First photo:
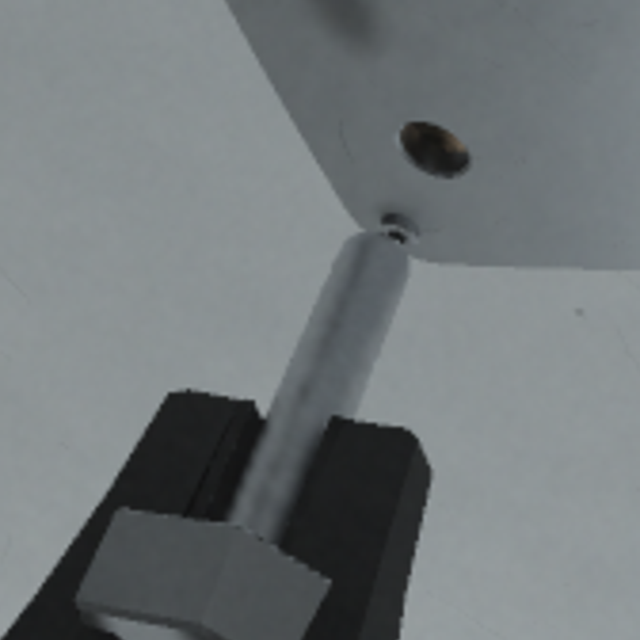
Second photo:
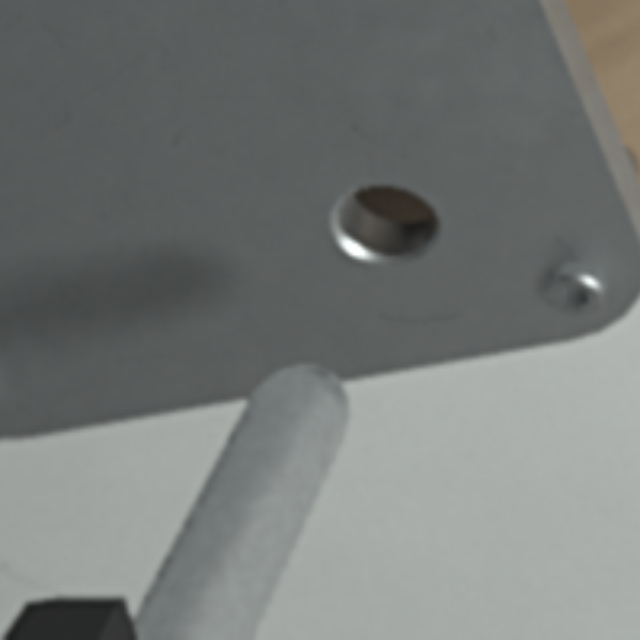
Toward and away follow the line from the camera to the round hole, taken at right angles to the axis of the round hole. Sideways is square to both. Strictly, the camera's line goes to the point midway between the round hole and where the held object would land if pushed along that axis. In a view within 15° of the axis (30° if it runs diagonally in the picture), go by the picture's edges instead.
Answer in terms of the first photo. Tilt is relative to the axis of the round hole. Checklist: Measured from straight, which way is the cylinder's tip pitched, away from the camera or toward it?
The tip is pitched 5° away from the camera.

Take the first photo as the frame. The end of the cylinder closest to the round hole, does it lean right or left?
It leans left.

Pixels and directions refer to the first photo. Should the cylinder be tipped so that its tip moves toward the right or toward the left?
Its tip should move toward the right.
